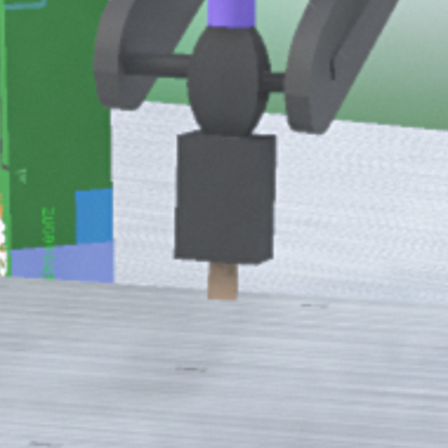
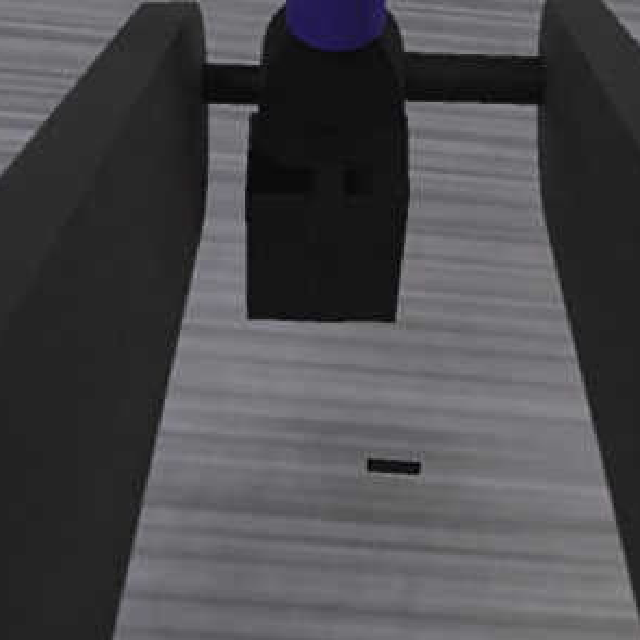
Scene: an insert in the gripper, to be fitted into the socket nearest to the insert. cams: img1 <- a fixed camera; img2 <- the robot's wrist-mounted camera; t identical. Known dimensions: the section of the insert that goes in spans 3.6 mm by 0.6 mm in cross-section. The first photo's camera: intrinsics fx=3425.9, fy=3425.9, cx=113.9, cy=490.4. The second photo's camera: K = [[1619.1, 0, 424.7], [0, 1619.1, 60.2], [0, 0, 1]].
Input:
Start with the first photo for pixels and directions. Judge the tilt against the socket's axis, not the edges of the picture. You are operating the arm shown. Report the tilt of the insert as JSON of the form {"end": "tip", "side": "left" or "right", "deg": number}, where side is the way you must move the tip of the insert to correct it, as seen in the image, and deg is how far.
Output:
{"end": "tip", "side": "right", "deg": 3}

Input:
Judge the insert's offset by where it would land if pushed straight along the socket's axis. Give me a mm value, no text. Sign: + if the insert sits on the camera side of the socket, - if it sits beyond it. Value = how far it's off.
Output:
7.9

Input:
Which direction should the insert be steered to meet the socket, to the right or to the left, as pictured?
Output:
It should be steered to the left.

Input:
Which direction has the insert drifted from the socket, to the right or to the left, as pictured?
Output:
It has drifted to the right.

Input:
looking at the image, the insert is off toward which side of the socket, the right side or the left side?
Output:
the right side

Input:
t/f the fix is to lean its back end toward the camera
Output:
true

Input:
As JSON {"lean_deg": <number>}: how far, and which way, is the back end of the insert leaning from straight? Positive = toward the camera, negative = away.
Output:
{"lean_deg": -2}
